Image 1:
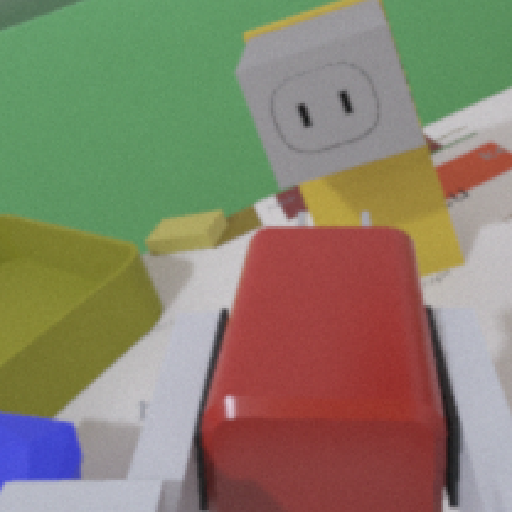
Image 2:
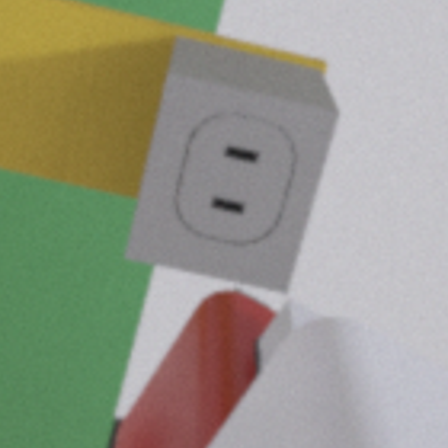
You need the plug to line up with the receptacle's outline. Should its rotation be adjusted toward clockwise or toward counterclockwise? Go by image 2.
It should be adjusted toward counterclockwise.
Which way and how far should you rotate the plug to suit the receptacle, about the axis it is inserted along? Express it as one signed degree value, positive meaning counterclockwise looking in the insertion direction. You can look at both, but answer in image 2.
+18°
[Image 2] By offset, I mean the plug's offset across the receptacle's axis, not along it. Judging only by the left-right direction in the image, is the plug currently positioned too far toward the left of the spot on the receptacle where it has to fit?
Yes
